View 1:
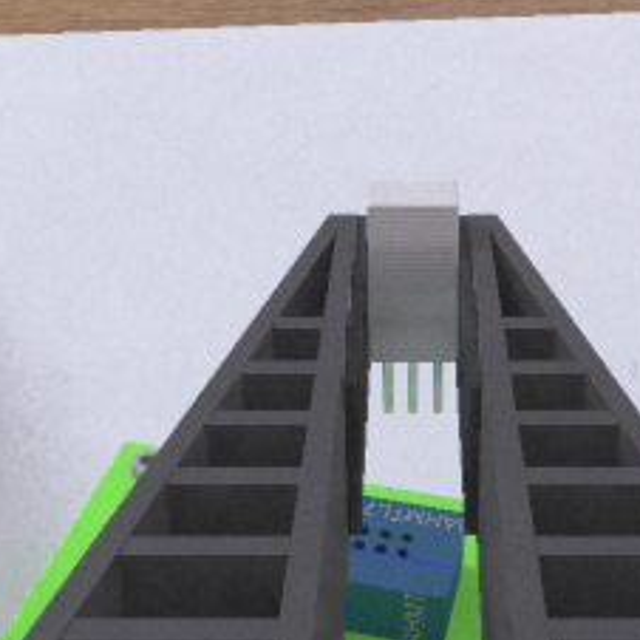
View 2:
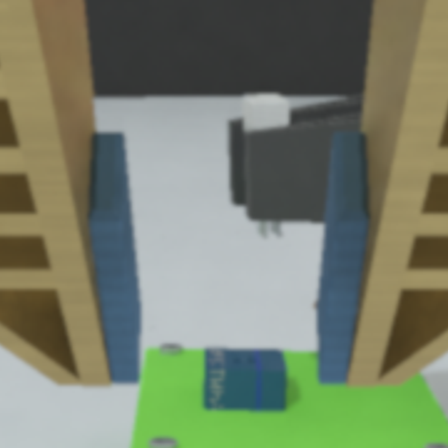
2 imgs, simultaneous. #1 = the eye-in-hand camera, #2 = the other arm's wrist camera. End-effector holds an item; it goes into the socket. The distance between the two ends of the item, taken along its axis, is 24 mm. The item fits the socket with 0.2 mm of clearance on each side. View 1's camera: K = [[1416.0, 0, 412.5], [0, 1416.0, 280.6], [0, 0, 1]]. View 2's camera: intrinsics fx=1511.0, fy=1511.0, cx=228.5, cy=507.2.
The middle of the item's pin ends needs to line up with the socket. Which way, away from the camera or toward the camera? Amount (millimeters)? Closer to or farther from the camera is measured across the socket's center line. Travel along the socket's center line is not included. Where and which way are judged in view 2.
toward, 3 mm
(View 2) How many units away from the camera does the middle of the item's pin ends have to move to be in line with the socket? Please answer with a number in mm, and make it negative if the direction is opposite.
-3
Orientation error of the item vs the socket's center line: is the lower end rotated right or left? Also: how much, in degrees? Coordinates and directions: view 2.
right, 4°
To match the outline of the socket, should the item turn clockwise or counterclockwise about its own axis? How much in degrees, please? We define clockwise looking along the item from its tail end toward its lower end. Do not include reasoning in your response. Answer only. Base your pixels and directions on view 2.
clockwise, 11°
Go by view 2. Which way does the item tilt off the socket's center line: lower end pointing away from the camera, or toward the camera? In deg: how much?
away, 4°
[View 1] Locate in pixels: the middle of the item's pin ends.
(412, 404)
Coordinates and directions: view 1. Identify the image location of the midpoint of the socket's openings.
(383, 541)
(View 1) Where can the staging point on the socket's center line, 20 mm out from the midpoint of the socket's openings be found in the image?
(392, 397)
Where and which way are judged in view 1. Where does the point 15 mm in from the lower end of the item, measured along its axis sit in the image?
(412, 273)
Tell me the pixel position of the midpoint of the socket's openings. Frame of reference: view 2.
(244, 358)
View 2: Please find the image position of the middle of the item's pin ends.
(268, 234)
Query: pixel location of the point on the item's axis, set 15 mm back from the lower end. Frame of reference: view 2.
(266, 149)
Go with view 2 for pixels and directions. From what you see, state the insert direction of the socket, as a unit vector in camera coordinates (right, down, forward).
[-0.03, 0.95, 0.32]
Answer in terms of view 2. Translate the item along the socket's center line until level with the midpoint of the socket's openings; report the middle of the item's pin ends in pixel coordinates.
(264, 355)
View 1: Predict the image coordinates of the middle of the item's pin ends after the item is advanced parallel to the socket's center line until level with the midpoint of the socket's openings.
(401, 567)
